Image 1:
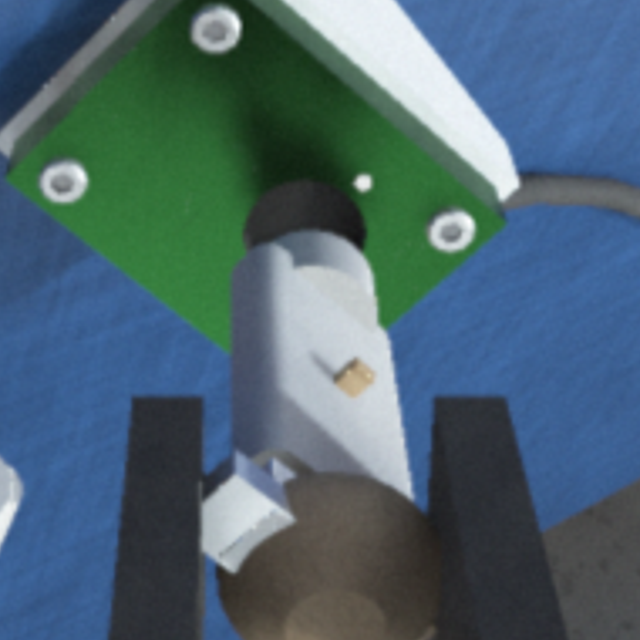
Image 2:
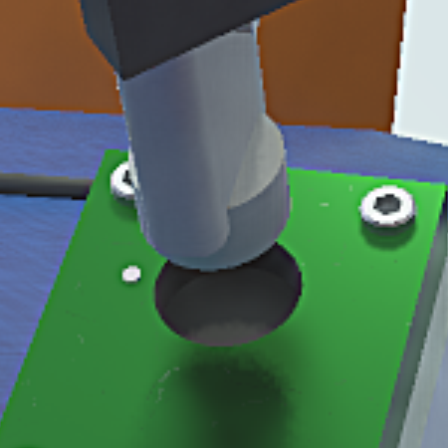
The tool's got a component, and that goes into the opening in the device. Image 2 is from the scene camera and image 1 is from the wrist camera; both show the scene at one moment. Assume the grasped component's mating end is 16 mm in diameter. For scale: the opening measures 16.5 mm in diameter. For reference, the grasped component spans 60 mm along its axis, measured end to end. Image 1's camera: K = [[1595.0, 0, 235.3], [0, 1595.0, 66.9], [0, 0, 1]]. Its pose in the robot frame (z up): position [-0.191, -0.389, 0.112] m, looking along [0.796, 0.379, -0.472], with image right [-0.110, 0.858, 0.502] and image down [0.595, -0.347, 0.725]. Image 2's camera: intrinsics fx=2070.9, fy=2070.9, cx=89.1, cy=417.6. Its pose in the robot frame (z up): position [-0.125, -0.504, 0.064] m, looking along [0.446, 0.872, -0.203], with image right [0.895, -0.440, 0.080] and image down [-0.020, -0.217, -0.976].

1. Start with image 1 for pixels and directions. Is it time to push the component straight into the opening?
Yes. It's lined up and straight, so push it straight in.
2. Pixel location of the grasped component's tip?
x=308, y=283
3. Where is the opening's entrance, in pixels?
x=304, y=235
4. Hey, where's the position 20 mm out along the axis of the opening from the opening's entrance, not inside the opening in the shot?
x=311, y=318
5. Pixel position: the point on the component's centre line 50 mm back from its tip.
x=329, y=557
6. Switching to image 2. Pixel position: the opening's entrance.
x=227, y=287
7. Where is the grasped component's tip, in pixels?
x=215, y=215
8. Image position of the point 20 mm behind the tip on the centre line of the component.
x=192, y=77
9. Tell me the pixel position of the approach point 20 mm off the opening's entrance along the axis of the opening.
x=206, y=161
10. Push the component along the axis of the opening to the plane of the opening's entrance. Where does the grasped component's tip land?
x=227, y=287
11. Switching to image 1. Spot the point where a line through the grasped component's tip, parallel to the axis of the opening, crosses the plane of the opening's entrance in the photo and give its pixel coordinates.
x=304, y=235
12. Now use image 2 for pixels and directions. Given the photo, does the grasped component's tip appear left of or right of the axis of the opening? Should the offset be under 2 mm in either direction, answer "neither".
neither
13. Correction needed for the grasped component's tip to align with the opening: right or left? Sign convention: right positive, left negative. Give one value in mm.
0
